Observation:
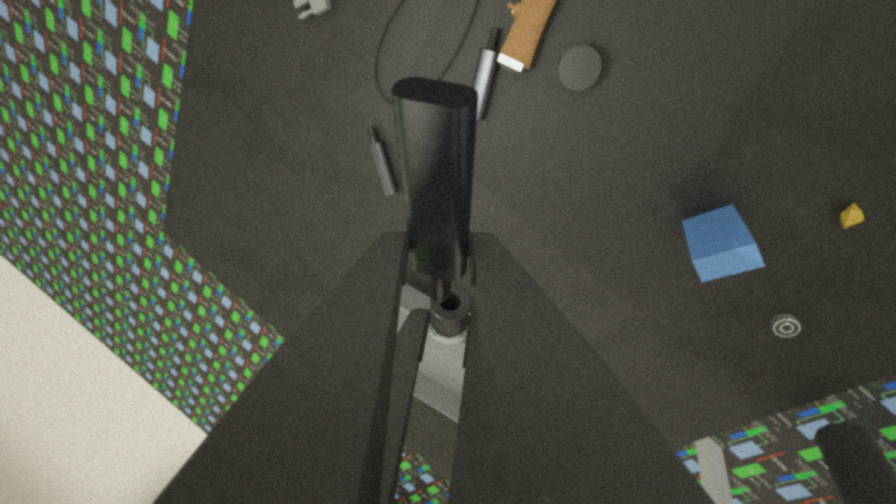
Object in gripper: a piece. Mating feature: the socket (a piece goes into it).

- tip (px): [439, 293]
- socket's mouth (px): [450, 301]
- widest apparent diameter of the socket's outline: 21 px
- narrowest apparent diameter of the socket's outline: 19 px
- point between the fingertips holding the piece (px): [438, 237]
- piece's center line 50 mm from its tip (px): [437, 193]
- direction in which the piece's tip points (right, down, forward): [-0.02, 0.64, 0.77]
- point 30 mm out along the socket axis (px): [451, 263]
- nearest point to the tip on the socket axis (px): [450, 287]
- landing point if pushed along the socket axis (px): [439, 306]
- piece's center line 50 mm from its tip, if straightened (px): [439, 209]
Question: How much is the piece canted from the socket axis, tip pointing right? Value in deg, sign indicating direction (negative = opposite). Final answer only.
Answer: 1
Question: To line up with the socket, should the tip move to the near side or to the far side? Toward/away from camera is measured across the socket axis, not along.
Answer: far side
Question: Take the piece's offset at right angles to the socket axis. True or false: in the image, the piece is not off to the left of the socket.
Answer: False
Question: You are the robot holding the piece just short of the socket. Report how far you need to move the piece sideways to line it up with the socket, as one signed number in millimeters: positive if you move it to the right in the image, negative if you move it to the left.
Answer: +4.2 mm
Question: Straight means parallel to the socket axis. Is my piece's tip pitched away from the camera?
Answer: No.
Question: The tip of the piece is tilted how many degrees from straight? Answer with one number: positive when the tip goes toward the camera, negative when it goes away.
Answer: +7°
